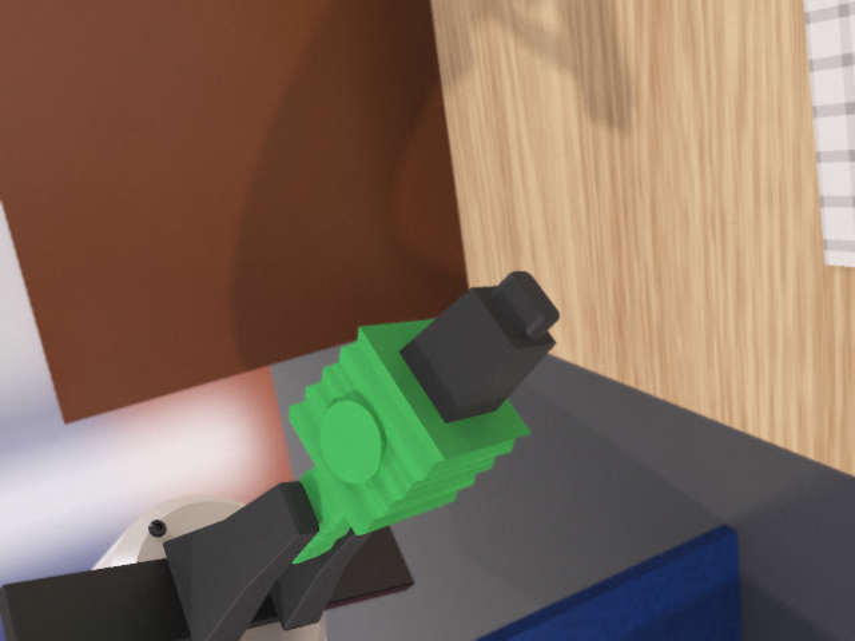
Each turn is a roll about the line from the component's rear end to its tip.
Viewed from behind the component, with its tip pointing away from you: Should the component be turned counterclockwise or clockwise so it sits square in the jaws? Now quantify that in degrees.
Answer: 8° counterclockwise

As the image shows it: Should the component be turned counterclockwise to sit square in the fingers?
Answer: no

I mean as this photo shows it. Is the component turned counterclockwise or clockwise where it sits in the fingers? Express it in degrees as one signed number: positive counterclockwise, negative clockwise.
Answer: 8

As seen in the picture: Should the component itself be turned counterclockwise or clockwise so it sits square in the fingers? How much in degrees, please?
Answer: 8° clockwise
